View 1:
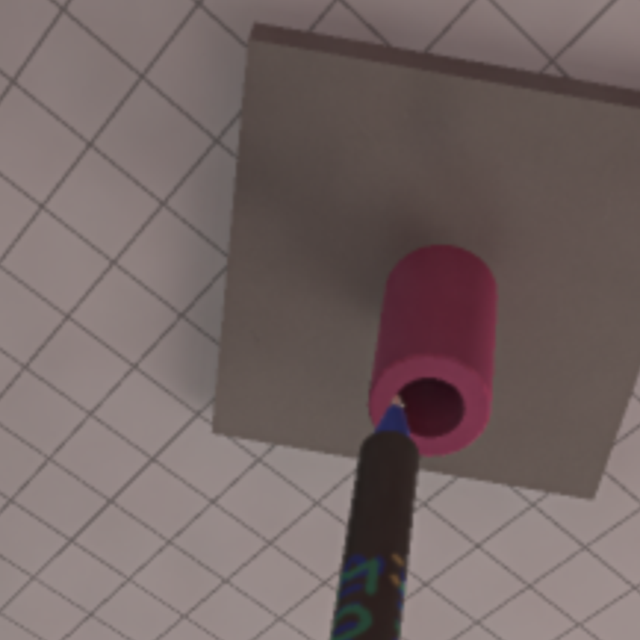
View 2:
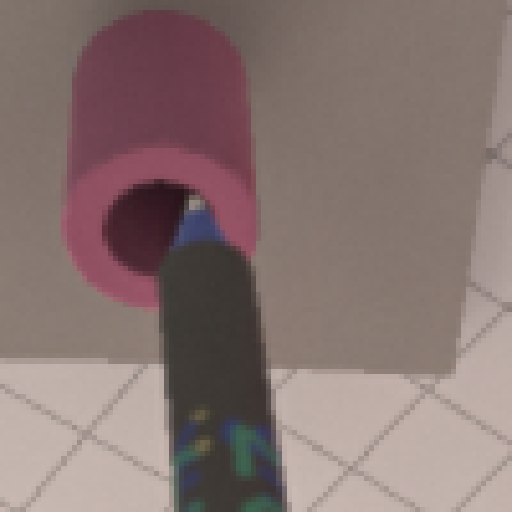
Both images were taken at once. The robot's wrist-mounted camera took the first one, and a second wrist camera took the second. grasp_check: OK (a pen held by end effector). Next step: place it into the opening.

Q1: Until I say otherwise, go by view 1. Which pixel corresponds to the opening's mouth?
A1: (429, 408)

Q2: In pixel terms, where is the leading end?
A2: (396, 398)

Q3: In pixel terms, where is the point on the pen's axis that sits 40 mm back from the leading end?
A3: (371, 588)

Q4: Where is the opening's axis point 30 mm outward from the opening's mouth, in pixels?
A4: (413, 550)

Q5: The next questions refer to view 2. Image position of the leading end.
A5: (196, 200)

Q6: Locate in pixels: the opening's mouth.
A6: (160, 229)

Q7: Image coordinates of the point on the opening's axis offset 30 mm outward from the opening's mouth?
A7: (161, 424)

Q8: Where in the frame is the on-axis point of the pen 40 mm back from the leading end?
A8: (227, 474)

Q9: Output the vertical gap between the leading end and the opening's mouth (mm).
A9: 3.0 mm

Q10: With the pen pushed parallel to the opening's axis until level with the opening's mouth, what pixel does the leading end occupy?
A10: (195, 183)

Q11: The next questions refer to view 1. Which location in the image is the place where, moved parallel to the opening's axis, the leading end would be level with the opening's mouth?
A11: (398, 385)

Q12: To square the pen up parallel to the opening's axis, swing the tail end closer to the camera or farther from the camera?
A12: Farther

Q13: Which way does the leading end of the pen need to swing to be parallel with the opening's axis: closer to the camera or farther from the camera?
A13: Closer

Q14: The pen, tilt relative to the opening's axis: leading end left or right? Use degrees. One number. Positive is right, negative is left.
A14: 0.0

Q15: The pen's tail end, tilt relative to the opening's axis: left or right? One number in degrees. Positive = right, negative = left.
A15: 0.0

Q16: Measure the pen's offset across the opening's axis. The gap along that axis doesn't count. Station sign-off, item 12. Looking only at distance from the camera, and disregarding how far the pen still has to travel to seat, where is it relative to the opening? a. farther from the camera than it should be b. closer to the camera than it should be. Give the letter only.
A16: b

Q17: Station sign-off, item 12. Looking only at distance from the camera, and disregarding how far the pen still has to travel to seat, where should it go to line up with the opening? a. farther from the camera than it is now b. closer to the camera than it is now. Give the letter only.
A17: a
